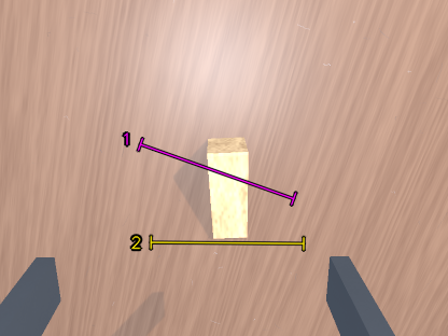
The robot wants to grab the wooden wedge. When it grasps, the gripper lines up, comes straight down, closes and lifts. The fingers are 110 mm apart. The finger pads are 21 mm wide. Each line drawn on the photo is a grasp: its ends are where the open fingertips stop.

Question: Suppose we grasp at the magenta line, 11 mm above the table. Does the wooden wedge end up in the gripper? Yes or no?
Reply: Yes
